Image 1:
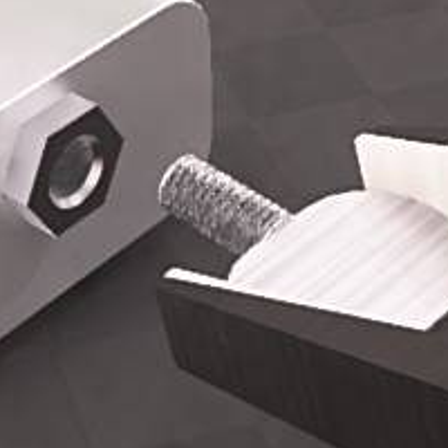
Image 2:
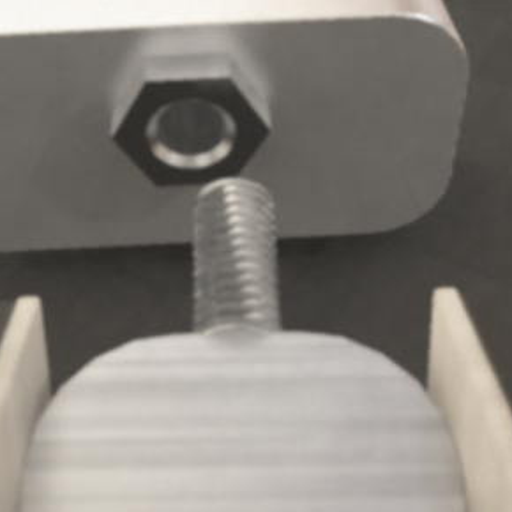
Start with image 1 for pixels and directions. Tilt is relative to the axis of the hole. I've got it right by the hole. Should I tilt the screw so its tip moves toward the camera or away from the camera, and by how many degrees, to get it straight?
Tip away from the camera, 2°
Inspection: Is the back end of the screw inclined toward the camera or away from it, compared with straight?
The back end is inclined 2° away from the camera.
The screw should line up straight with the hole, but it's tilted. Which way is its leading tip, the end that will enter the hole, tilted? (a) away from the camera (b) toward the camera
b
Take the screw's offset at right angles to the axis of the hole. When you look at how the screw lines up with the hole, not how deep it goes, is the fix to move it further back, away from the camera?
No
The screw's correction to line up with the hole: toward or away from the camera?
Toward
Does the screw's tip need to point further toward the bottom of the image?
Yes
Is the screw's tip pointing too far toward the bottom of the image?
No
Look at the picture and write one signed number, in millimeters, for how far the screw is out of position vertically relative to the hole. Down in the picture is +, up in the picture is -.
-5.9 mm
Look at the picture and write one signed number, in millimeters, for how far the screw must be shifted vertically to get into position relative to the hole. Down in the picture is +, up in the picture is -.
+5.9 mm
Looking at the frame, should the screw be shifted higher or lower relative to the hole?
Lower
